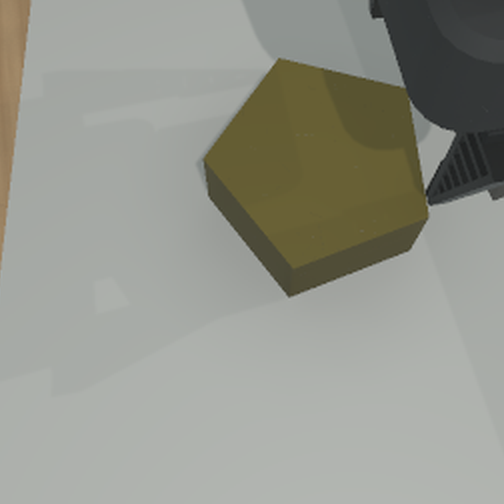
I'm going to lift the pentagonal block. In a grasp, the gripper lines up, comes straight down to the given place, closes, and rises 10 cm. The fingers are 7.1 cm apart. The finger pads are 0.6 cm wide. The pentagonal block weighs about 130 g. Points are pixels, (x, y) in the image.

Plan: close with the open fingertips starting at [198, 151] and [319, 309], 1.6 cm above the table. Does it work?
Yes.
